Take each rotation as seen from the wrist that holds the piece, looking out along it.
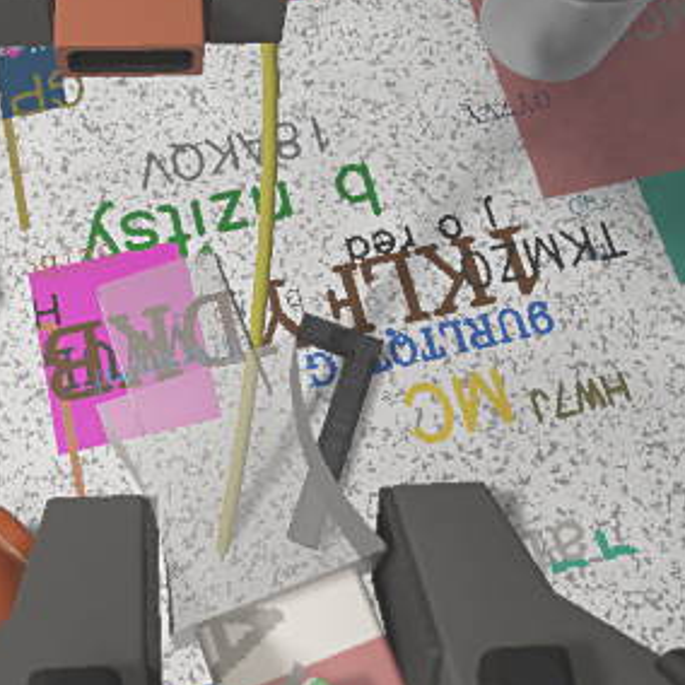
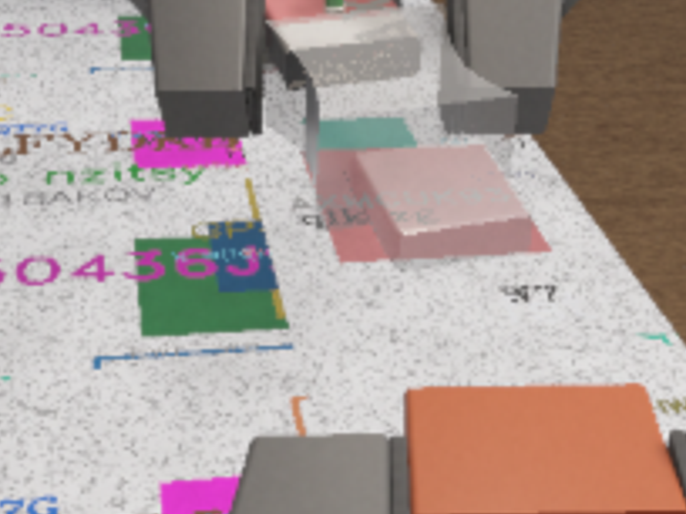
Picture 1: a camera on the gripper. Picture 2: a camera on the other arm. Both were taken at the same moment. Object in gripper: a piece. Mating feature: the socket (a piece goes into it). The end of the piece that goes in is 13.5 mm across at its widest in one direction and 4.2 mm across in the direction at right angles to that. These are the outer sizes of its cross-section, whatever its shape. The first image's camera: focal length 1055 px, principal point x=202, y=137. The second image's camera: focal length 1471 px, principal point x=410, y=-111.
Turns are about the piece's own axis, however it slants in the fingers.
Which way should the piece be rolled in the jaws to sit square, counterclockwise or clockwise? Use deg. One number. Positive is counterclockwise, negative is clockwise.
-3.3
